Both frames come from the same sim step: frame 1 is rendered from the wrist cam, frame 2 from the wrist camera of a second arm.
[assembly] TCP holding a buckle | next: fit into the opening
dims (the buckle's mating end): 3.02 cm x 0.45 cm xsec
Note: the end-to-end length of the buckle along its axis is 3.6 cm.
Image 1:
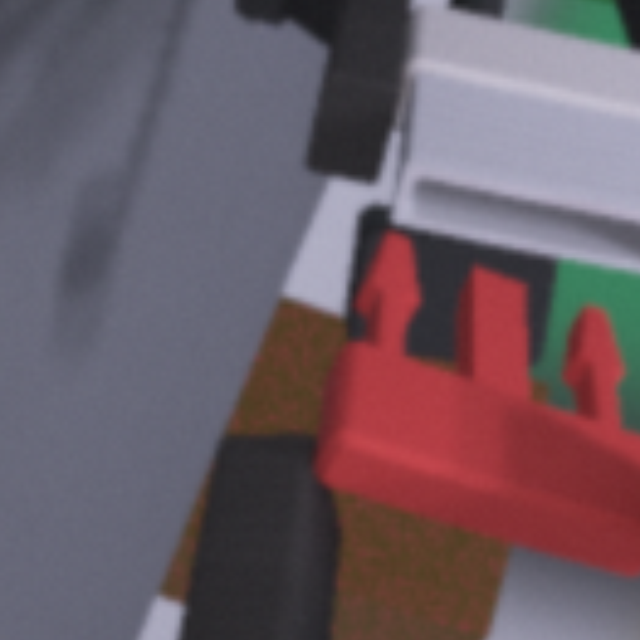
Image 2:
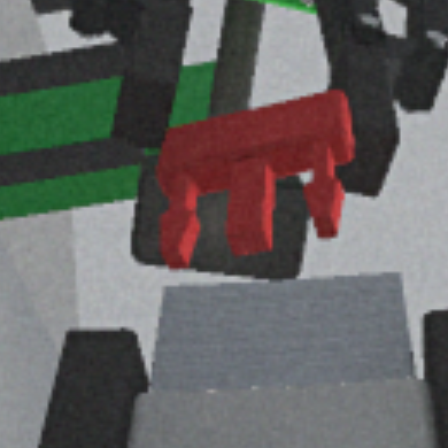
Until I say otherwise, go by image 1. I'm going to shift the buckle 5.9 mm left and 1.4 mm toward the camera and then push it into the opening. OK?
No. That move goes the wrong way. Twist the buckle 10.9° counterclockwise, as seen from its back end. Move the buckle 5.9 mm right and 1.4 mm toward the camera. Then slide it straight in.
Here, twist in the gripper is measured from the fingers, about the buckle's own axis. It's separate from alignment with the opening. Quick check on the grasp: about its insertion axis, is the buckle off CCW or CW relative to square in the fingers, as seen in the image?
CW
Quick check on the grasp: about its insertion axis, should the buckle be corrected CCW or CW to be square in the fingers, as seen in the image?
CCW
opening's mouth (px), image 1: [541, 222]
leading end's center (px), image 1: [491, 287]
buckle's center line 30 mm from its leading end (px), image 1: [494, 474]
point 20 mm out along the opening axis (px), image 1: [546, 329]
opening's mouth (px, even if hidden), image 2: [284, 302]
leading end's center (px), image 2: [248, 244]
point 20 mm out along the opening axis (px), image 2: [285, 219]
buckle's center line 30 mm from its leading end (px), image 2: [255, 139]
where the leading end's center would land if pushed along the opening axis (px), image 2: [245, 289]
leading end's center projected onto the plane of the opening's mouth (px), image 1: [491, 233]
